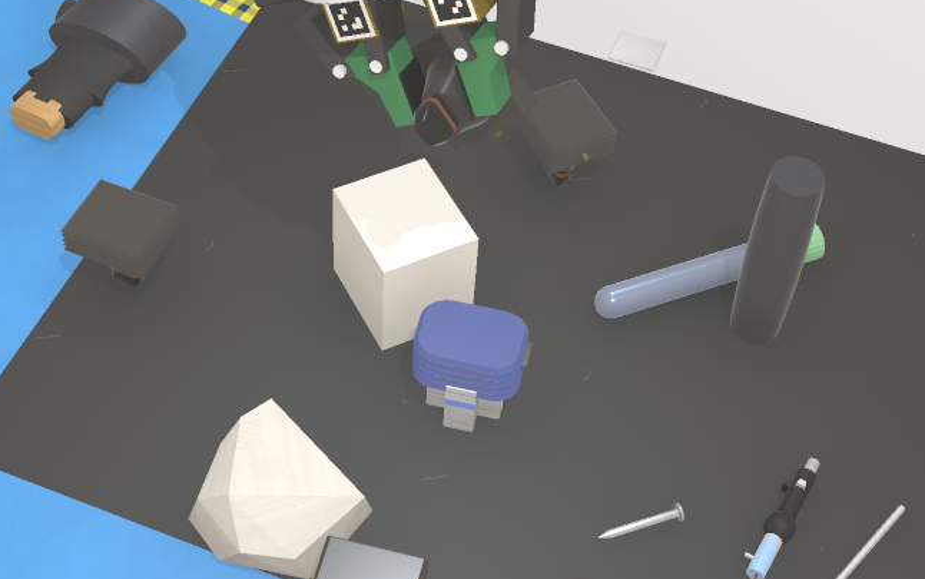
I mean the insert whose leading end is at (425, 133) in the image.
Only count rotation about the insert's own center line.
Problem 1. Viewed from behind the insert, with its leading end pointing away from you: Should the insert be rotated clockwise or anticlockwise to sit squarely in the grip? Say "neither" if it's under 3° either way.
Anticlockwise
